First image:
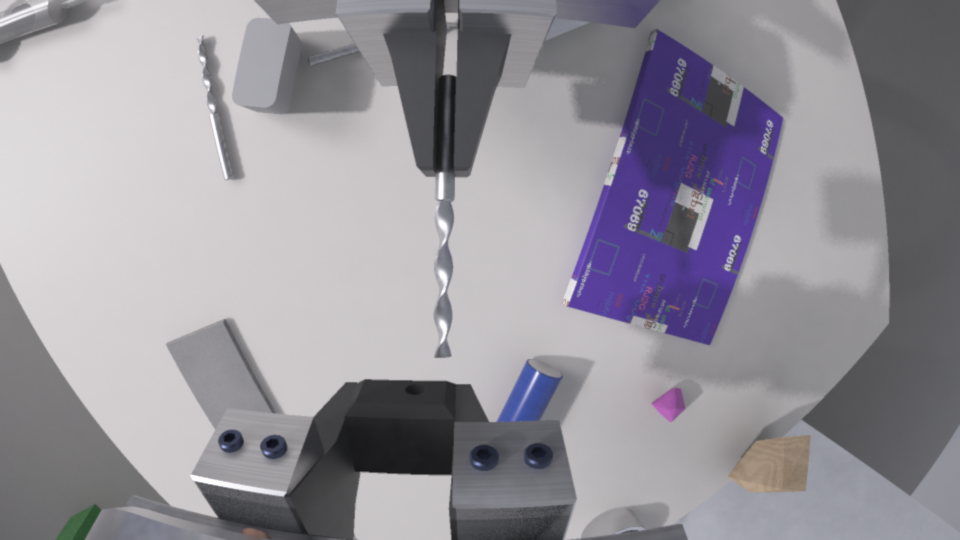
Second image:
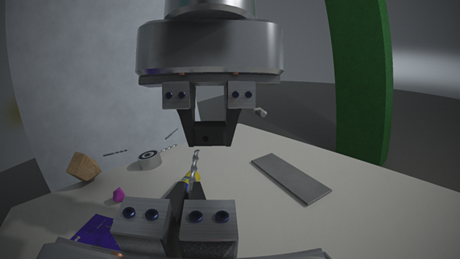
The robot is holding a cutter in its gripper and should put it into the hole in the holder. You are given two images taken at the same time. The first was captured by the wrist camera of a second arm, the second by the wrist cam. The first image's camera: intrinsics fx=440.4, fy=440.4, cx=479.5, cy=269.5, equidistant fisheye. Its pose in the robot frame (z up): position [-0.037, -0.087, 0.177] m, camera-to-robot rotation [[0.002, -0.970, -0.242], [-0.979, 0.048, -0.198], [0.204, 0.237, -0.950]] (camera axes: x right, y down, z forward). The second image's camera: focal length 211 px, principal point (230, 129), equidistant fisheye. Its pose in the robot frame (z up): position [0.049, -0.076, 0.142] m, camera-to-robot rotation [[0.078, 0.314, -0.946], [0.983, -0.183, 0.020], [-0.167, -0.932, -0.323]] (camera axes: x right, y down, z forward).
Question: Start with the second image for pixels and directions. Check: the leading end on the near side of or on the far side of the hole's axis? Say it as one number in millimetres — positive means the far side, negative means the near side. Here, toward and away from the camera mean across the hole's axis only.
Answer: 8

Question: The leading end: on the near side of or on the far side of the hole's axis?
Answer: Far side

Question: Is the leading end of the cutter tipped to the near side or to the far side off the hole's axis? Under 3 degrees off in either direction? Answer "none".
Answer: Near side

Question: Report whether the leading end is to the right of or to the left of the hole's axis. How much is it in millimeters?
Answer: Left, 4 mm

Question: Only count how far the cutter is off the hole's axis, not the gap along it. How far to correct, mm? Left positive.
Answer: -4 mm
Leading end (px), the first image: (442, 356)
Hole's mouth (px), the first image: (415, 389)
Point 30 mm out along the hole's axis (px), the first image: (407, 252)
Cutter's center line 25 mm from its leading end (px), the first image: (443, 244)
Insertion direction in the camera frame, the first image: [0.00, 0.96, 0.28]
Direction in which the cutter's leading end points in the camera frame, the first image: [-0.02, 0.99, 0.10]
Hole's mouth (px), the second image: (205, 138)
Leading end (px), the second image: (196, 151)
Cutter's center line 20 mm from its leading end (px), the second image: (194, 169)
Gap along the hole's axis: 4 mm
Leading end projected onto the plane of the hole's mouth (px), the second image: (197, 148)
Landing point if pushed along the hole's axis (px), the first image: (443, 374)

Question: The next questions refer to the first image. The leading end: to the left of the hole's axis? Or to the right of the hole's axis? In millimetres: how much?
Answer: Right, 6 mm

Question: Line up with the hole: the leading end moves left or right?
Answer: Left

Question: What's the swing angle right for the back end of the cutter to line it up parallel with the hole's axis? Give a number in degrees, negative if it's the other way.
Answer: -2

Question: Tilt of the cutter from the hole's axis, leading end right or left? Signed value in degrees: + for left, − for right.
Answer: 2

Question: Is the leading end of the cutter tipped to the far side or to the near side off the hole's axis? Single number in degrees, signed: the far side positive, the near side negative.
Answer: -10

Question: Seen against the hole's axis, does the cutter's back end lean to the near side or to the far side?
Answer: Far side
